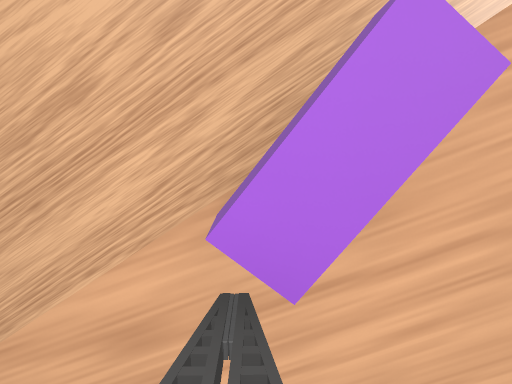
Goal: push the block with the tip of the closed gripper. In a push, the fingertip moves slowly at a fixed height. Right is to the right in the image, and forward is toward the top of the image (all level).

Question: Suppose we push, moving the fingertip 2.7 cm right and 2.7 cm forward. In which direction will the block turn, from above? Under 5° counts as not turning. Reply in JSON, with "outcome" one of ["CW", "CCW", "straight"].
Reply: {"outcome": "CCW"}
